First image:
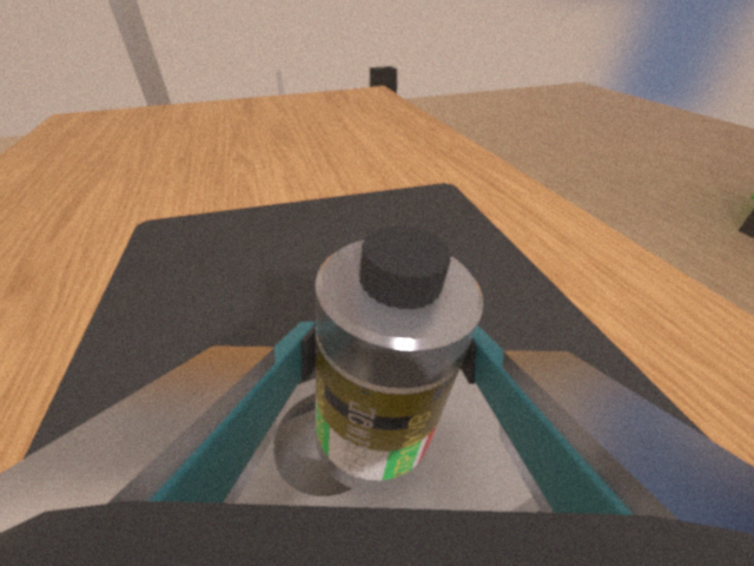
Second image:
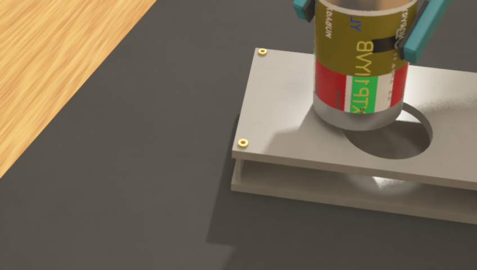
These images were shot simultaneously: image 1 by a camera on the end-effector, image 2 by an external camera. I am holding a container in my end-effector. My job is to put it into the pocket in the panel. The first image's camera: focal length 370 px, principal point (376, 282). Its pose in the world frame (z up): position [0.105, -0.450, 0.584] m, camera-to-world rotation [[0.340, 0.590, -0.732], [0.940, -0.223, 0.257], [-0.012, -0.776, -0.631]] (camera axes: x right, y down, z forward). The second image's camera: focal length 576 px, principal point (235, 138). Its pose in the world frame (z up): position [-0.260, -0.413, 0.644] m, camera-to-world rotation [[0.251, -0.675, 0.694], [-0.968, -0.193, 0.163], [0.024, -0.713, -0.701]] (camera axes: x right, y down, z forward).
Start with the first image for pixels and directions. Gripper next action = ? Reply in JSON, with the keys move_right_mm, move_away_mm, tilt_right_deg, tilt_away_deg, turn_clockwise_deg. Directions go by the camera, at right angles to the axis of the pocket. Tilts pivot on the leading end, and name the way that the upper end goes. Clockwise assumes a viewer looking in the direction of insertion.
{"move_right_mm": -20.6, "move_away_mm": 5.1, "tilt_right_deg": -7, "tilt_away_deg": 2, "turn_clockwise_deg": 0}
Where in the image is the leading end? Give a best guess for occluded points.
(371, 435)
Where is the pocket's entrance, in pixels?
(329, 437)
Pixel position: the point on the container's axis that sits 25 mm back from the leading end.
(376, 406)
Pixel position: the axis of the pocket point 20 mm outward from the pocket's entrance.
(325, 414)
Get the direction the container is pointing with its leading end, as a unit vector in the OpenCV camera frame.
[-0.11, 0.77, 0.63]
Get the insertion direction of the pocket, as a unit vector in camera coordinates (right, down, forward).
[0.01, 0.78, 0.63]
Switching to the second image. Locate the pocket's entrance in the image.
(386, 126)
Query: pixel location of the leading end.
(356, 105)
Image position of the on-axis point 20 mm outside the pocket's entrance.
(393, 101)
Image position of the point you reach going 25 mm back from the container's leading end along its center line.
(359, 71)
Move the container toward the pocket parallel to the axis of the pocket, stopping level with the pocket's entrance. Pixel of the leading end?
(355, 111)
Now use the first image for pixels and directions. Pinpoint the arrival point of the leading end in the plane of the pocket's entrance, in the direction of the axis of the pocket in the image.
(371, 440)
